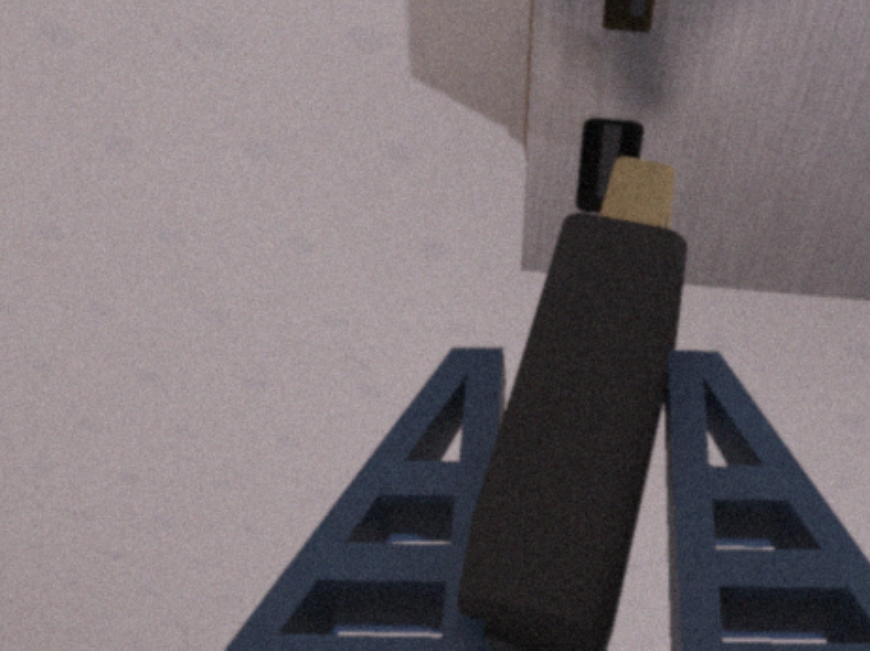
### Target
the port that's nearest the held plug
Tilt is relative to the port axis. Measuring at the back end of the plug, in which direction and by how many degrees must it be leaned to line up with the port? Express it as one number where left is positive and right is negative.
-9.9°

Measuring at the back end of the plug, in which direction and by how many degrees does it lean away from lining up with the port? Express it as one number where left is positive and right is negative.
+9.9°

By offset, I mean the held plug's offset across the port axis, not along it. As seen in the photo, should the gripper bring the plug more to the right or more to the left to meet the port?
It should bring it more to the left.

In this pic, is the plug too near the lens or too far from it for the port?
Too near

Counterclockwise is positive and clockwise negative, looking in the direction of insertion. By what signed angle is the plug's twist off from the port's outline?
+3.6°

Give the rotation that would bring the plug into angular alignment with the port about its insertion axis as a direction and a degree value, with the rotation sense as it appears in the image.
clockwise 3.6 deg

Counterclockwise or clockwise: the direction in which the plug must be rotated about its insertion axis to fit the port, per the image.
clockwise
